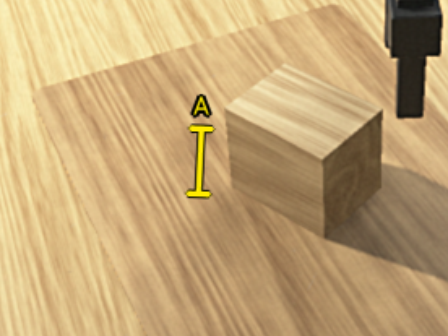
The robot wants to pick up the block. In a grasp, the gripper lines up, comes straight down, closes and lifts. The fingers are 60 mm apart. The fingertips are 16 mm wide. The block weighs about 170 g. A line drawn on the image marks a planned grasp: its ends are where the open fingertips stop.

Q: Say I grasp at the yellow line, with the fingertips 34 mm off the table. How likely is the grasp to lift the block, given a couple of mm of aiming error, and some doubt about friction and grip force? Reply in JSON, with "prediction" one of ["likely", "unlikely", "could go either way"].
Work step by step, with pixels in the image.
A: Open fingertips: (201, 128) and (198, 193)
Way in: clear.
Between the pads: nothing. They close 9 mm to the side of it.
Answer: {"prediction": "unlikely"}
